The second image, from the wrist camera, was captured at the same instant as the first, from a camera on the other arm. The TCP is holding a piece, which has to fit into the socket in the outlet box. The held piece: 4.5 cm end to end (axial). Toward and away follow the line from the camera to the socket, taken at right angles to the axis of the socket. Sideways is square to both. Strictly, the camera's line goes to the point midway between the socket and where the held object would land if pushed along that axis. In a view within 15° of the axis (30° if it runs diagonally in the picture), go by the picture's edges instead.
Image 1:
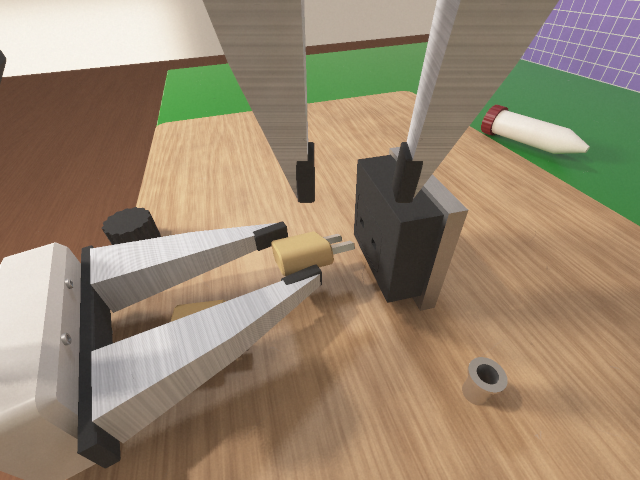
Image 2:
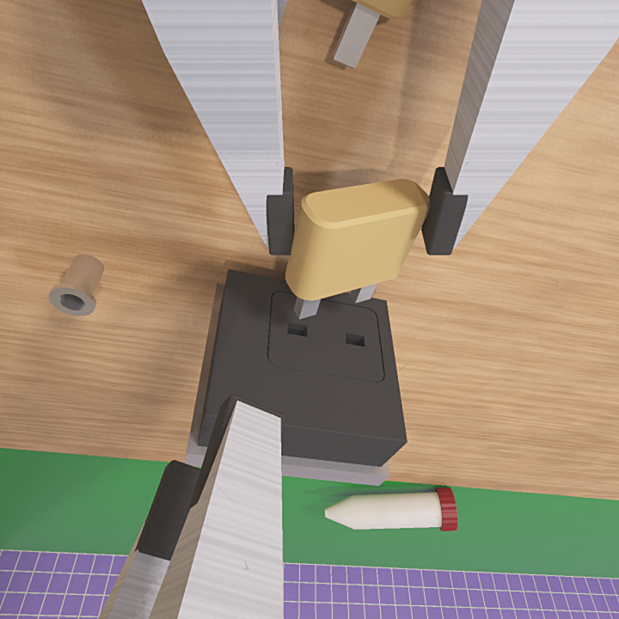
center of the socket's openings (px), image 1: (367, 232)
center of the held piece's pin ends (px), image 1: (346, 240)
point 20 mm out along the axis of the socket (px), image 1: (337, 238)
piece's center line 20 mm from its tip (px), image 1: (316, 248)
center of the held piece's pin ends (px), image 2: (332, 305)
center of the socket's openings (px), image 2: (326, 334)
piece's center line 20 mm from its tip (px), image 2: (347, 264)
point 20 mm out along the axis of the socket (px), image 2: (345, 299)
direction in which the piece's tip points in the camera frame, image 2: [-0.19, 0.63, 0.76]
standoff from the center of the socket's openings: 14.8 mm
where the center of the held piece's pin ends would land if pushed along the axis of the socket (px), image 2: (320, 330)
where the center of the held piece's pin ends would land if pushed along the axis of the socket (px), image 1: (368, 236)

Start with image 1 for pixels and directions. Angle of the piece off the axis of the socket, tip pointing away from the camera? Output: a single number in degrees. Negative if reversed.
4

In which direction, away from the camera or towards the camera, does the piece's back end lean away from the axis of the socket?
towards

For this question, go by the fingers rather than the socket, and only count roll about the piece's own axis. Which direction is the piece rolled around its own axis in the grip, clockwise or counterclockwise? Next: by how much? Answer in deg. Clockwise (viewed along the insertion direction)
27° counterclockwise

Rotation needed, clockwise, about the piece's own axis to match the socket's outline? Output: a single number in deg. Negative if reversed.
27

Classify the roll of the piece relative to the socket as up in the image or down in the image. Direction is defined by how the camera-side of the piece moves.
up

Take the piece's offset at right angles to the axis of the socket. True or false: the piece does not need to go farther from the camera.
False

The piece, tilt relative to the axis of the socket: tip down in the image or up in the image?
up

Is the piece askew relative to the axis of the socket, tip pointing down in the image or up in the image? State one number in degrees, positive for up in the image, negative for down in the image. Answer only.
3

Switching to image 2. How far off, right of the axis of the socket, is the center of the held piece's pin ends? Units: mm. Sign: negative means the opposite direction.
-2.8

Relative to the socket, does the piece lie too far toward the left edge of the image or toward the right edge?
It lies too far toward the left edge.

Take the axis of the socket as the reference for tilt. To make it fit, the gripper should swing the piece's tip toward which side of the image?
Left

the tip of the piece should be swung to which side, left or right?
left
